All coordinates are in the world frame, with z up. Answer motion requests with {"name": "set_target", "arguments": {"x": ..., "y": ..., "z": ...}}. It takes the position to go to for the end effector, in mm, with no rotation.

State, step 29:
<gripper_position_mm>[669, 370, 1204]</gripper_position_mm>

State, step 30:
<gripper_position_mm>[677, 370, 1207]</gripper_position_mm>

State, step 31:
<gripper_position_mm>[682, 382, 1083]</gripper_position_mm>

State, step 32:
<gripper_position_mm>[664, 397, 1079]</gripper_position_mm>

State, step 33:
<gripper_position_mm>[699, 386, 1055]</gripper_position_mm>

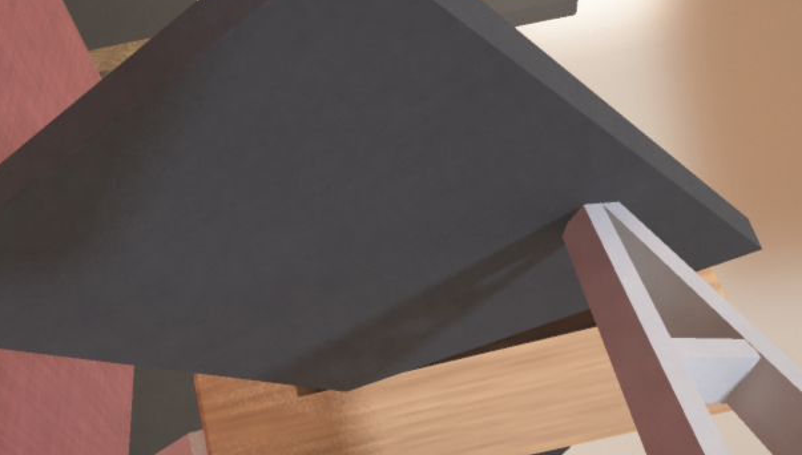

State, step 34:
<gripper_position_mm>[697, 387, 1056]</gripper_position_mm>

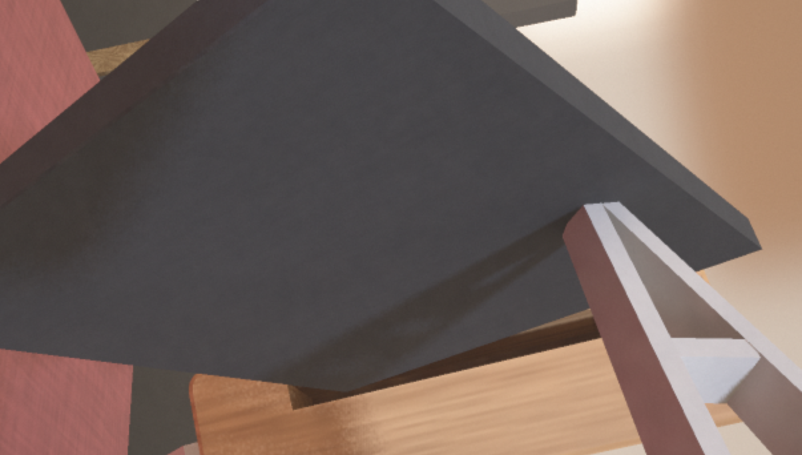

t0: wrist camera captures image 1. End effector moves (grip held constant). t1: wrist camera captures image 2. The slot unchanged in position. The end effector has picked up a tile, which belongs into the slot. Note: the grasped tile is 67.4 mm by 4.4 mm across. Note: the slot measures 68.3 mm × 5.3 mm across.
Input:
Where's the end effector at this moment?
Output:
[697, 387, 1056]
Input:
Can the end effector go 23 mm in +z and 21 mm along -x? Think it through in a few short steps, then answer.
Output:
Now at [697, 387, 1056]
Move by [-21, 0, 23]
x: 697 - 21 = 676
y: 387 + 0 = 387
z: 1056 + 23 = 1079
So: {"name": "set_target", "arguments": {"x": 676, "y": 387, "z": 1079}}
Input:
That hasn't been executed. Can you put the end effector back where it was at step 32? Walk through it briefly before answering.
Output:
Now at [697, 387, 1056]
Move by [-33, 10, 23]
x: 697 - 33 = 664
y: 387 + 10 = 397
z: 1056 + 23 = 1079
So: {"name": "set_target", "arguments": {"x": 664, "y": 397, "z": 1079}}
